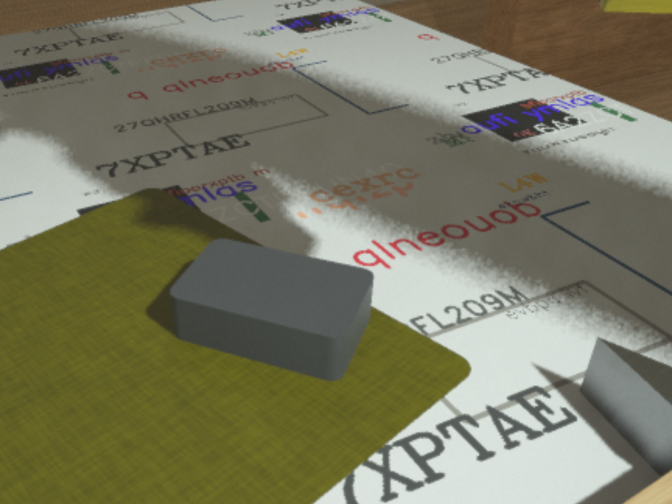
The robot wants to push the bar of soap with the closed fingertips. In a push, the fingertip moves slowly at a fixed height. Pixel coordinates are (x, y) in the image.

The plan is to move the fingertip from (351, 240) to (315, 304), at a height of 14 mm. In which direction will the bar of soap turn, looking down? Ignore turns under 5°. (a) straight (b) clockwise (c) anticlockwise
b
